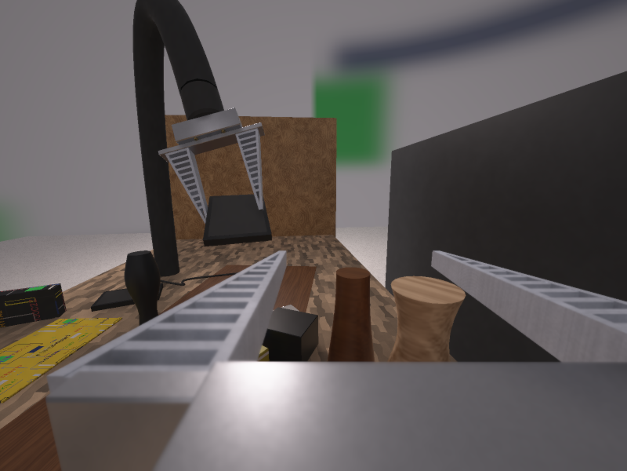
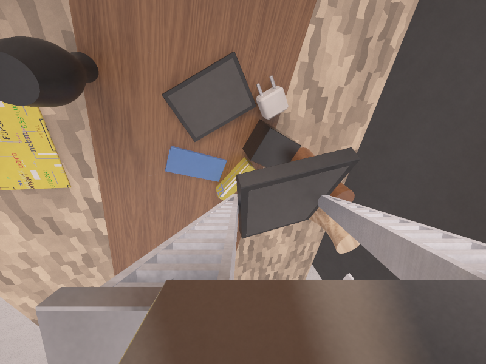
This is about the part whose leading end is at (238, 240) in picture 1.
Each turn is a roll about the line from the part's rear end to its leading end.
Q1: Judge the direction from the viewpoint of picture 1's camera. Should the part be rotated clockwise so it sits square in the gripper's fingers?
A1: No
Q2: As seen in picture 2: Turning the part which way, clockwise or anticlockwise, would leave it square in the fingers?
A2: Clockwise
